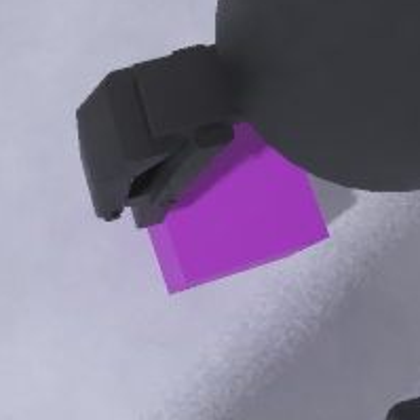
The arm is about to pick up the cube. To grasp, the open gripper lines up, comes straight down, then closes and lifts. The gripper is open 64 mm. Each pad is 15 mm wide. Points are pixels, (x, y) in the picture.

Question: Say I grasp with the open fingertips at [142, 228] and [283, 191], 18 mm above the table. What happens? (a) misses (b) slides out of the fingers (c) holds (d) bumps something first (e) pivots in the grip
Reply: c
